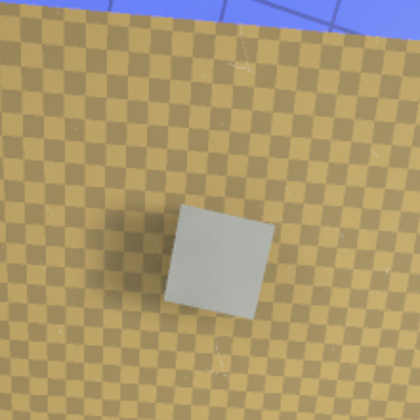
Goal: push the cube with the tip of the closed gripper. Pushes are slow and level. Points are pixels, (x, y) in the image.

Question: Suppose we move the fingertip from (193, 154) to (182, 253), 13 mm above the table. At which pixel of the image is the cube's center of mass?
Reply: (217, 262)

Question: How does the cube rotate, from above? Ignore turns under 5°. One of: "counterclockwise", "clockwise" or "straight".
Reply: counterclockwise
